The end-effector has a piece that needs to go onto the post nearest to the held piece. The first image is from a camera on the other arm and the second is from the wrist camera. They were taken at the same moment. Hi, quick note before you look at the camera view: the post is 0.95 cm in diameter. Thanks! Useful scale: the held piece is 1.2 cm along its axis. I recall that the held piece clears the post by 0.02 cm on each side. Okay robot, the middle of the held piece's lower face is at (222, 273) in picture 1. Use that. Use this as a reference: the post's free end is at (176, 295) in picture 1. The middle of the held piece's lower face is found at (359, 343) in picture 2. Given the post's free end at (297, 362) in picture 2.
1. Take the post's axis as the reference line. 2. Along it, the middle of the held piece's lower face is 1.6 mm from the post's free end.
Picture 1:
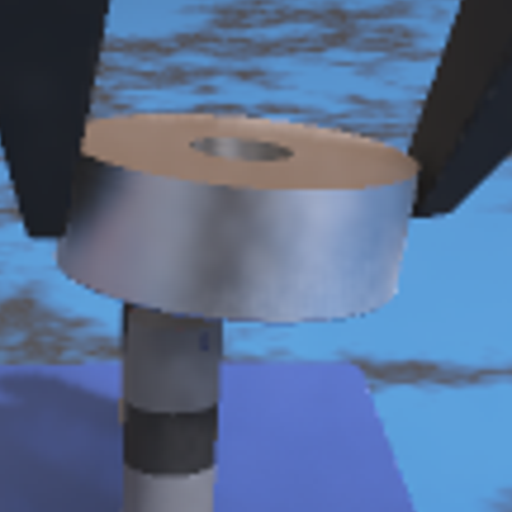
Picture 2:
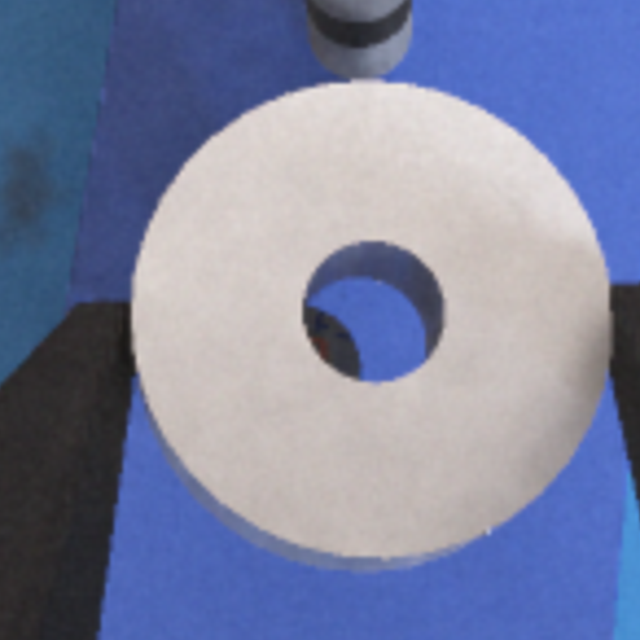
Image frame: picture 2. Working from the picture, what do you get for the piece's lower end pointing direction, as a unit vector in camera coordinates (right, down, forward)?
[-0.07, 0.30, 0.95]

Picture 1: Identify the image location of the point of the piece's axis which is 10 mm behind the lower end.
(238, 169)

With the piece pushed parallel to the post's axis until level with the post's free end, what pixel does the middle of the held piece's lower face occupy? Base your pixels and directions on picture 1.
(221, 289)

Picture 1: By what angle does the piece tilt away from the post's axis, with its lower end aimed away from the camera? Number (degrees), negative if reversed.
-1.1

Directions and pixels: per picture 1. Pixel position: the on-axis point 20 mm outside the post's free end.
(185, 81)

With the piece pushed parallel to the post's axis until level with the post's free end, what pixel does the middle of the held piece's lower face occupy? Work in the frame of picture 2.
(359, 347)

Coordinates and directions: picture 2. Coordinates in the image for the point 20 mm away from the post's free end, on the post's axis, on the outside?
(284, 308)

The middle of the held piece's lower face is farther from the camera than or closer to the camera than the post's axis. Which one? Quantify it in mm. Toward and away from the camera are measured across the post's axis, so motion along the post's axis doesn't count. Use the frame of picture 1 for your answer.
Farther, 2.0 mm

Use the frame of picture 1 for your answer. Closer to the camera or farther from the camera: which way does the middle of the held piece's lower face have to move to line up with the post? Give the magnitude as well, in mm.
Closer, 2.0 mm

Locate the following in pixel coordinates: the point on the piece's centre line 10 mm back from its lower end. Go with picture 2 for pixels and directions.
(371, 316)

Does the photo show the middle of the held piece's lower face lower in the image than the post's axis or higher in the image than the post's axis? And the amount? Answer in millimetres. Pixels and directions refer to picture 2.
Higher, 1.1 mm

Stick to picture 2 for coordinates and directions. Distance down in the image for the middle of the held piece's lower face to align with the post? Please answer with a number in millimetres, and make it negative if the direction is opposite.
1.1
